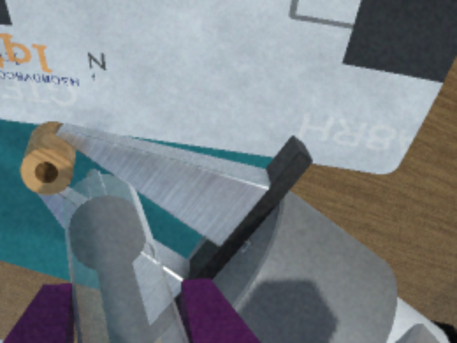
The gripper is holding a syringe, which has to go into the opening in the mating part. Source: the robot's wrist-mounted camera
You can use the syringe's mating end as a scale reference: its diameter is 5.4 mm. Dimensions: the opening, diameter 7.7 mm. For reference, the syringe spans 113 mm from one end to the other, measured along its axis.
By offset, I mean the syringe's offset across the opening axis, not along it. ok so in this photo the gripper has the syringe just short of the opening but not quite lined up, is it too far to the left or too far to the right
too far to the right
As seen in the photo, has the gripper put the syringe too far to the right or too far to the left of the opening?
It has put it too far to the right.
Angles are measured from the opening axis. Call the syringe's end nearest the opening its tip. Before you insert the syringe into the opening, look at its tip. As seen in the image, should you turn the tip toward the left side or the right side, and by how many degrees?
The right side, 7 degrees
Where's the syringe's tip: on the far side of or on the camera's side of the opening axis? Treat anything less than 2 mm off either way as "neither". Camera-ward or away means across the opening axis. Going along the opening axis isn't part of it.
Camera's side
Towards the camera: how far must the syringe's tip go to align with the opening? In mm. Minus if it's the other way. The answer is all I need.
-3
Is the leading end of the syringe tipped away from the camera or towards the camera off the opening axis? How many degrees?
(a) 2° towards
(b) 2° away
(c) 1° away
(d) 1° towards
b
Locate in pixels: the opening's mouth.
(46, 172)
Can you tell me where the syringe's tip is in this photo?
(93, 175)
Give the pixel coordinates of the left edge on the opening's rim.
(34, 171)
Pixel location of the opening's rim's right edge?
(58, 174)
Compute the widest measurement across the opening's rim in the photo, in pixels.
24
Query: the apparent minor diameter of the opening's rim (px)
21
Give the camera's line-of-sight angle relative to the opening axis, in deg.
28
